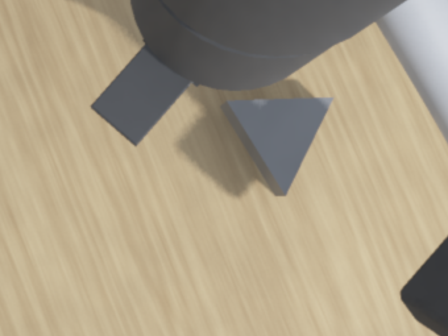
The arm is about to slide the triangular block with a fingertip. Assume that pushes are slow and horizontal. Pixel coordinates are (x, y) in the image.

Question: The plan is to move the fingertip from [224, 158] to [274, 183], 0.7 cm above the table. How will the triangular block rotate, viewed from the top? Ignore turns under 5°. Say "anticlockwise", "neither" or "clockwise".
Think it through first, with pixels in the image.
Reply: In the image, it goes mostly right.
The center of mass is at [276, 133].
The push's line passes below the center of mass.
Pushing right, below the center of mass, turns it counterclockwise.
Answer: anticlockwise
